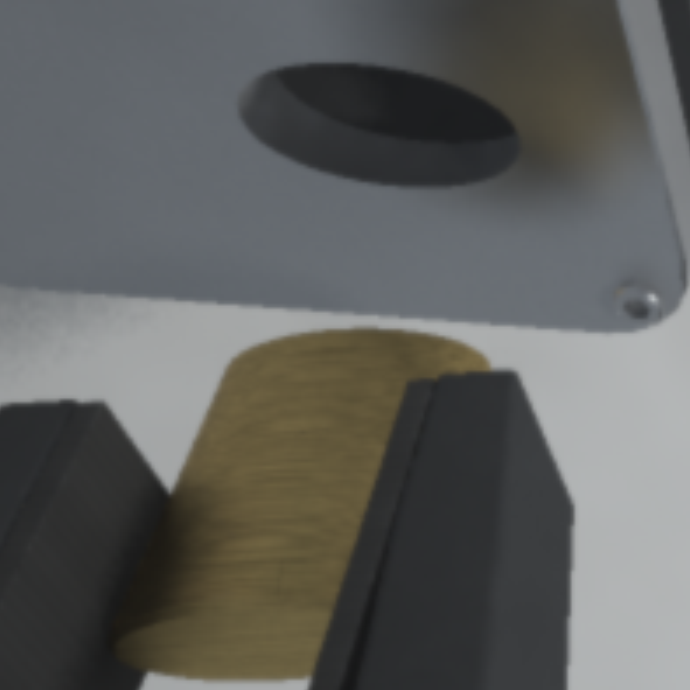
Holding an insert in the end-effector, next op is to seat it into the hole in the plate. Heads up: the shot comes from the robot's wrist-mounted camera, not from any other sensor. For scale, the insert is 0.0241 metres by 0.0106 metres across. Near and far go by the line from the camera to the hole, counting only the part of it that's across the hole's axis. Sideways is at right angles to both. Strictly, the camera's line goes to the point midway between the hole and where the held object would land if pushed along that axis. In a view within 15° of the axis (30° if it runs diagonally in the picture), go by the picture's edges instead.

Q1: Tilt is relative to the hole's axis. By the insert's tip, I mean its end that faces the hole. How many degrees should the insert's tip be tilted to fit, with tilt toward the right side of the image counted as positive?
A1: 8°
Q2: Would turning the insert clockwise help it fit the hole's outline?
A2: Yes.
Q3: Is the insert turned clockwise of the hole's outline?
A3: No.
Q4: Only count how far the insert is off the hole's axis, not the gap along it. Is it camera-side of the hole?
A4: No.
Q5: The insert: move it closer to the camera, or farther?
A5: Closer
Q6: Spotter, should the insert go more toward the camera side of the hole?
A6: Yes
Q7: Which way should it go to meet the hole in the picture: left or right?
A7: Left
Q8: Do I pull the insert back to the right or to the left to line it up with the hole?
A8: left
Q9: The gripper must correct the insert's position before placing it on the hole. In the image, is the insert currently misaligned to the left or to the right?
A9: To the right
